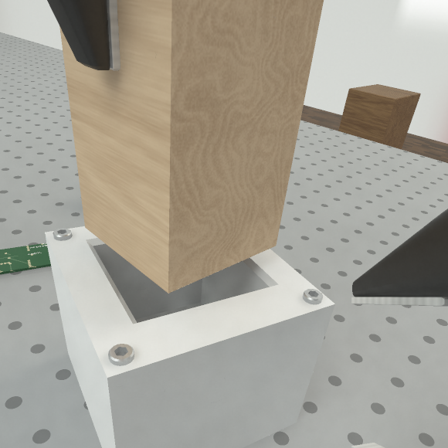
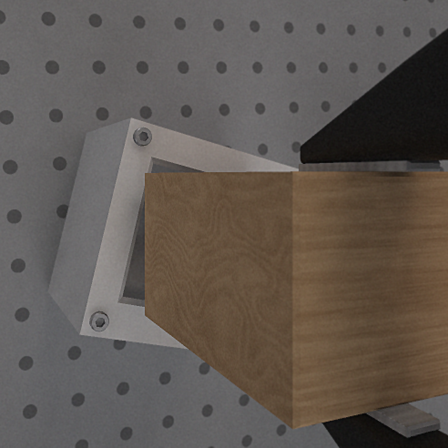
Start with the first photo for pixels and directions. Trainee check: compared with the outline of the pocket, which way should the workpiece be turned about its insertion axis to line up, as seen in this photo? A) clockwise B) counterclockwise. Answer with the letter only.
A

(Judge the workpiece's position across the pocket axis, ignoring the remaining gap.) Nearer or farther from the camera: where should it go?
nearer

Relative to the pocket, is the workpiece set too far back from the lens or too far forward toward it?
Too far back from the lens, 2.2 mm.

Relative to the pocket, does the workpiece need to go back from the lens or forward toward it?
Forward toward the lens, 2.2 mm.

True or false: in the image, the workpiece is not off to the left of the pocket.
True

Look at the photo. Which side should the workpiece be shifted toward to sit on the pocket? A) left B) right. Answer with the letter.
A

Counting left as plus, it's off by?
-0.8 mm
